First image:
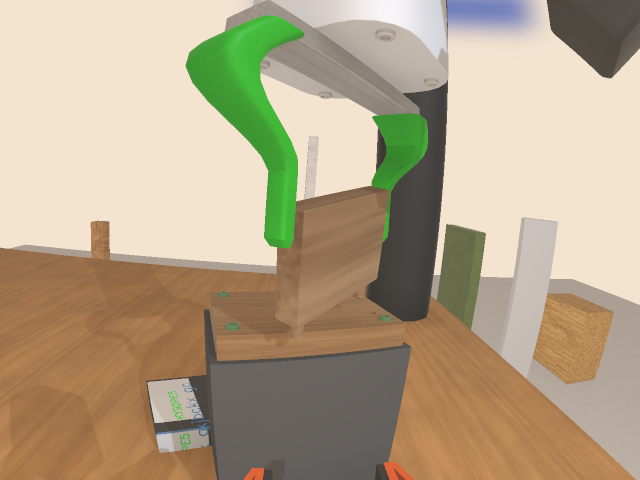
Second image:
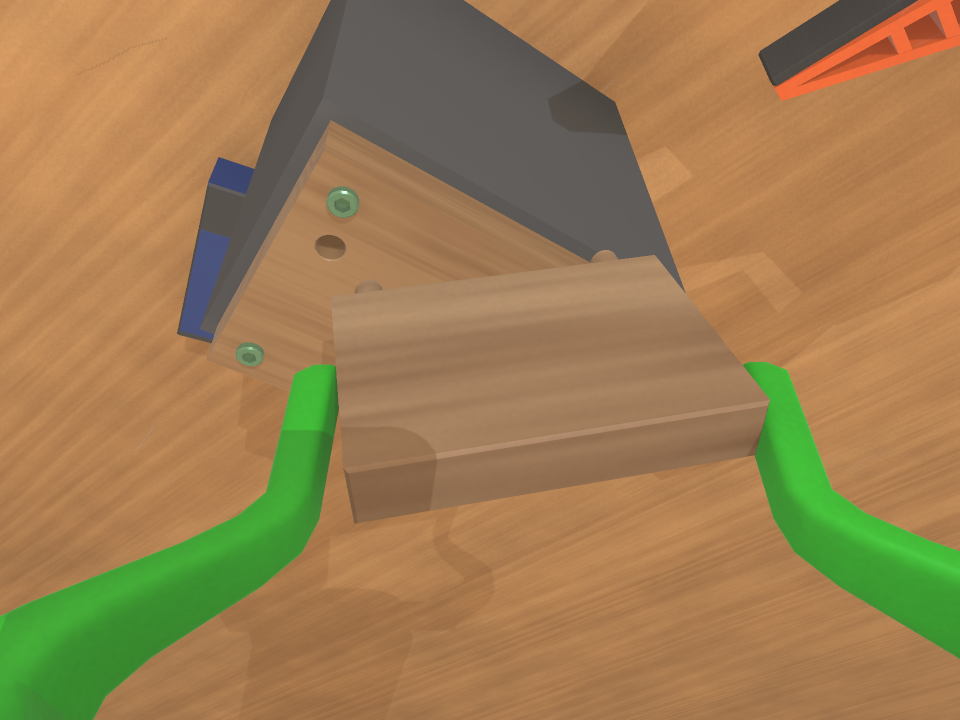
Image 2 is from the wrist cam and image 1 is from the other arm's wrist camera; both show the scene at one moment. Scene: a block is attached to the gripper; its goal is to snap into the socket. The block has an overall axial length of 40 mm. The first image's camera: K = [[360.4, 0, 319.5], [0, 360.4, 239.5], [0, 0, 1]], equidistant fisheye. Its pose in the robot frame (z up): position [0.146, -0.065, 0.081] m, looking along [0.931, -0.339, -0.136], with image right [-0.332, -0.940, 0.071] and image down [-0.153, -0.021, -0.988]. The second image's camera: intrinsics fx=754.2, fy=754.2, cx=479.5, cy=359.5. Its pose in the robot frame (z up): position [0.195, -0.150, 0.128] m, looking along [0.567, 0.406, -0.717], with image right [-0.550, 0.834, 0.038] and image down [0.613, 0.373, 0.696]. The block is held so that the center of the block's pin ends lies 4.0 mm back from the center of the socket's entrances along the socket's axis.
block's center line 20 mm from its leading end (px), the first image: [336, 259]
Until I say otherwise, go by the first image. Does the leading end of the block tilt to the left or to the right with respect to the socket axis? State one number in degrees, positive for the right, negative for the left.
-1
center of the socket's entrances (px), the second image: [432, 296]
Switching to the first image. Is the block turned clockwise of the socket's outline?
No.
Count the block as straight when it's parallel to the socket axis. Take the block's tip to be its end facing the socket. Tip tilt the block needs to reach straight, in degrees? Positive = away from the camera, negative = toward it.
-12°
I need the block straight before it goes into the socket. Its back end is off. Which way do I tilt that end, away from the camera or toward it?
Away from the camera.
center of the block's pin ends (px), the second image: [487, 274]
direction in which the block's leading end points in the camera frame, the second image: [-0.19, -0.58, 0.79]
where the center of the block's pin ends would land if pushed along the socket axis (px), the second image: [486, 258]
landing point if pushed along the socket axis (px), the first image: [329, 326]
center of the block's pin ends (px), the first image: [330, 315]
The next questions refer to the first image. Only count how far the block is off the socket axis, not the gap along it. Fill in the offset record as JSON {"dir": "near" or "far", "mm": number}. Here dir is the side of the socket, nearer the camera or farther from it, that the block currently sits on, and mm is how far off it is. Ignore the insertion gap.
{"dir": "near", "mm": 10.9}
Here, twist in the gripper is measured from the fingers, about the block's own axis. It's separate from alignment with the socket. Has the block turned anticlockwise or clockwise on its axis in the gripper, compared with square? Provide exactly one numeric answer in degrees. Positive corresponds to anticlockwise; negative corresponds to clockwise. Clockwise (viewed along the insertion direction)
1
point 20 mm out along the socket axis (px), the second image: [431, 389]
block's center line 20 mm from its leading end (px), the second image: [520, 353]
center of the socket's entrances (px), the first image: [327, 315]
